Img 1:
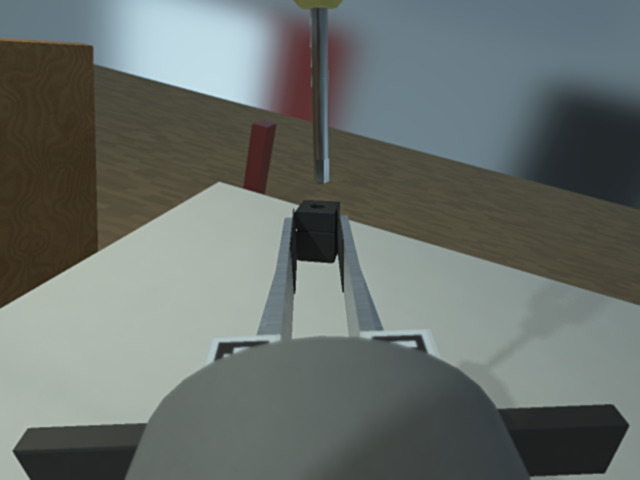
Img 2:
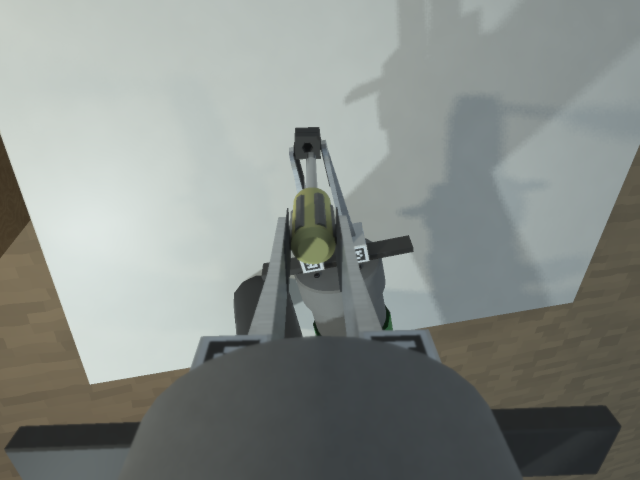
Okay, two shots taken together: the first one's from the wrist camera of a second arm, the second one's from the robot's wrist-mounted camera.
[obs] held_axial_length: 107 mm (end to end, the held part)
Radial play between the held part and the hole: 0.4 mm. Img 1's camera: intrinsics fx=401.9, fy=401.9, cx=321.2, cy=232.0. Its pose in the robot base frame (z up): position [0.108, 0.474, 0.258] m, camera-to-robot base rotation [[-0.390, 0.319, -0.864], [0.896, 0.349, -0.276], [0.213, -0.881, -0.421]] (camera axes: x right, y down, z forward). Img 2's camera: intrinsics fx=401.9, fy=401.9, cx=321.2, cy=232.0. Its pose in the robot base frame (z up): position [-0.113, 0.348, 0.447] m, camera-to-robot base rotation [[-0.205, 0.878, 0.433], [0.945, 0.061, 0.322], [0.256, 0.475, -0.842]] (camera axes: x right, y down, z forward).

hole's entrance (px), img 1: (318, 205)
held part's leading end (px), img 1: (321, 181)
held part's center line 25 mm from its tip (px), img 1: (320, 120)
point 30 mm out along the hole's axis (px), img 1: (317, 135)
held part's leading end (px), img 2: (310, 156)
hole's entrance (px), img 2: (307, 147)
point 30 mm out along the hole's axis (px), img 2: (307, 162)
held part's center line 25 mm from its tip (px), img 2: (311, 171)
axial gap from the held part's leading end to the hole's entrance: 11.4 mm
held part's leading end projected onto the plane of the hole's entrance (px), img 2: (310, 150)
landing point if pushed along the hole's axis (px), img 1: (321, 207)
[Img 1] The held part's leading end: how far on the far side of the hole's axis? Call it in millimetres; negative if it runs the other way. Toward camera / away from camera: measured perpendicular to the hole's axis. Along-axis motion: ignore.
-2.4
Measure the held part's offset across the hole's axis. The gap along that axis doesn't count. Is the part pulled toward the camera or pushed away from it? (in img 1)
pulled
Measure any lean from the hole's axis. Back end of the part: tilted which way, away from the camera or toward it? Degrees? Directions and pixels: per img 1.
Toward the camera, 3°
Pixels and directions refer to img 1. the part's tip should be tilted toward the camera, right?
yes
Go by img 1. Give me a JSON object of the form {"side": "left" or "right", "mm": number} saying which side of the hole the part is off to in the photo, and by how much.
{"side": "right", "mm": 1.5}
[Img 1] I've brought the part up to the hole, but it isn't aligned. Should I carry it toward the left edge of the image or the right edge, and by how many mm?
The left edge, 1.5 mm
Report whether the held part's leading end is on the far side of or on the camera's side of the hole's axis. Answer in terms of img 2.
far side
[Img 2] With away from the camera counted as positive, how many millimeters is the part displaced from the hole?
2.1 mm
